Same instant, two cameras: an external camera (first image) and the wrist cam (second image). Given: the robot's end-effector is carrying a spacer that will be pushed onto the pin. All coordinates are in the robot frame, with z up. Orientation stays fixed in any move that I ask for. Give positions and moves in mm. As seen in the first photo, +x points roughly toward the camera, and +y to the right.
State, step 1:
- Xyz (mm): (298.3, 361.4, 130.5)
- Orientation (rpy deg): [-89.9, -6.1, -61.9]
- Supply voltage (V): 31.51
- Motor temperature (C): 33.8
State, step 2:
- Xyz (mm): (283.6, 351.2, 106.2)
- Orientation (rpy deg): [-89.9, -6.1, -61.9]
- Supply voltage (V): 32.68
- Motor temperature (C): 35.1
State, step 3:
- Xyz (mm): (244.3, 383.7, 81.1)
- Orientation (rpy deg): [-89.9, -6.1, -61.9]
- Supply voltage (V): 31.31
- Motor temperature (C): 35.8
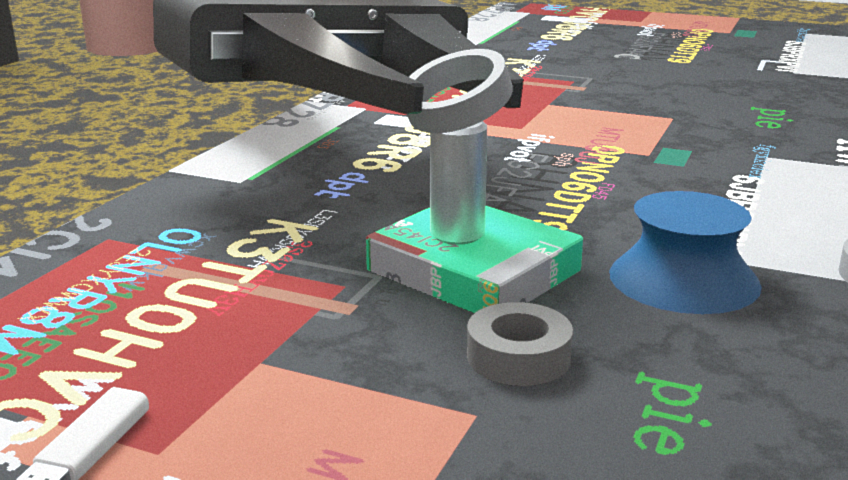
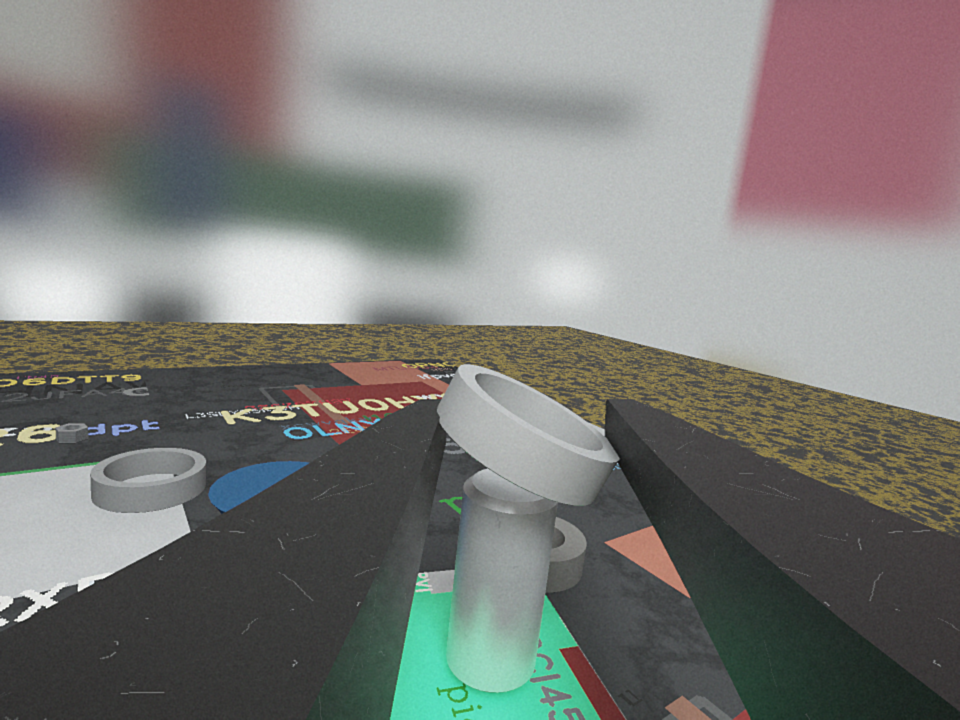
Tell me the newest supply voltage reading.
31.31 V
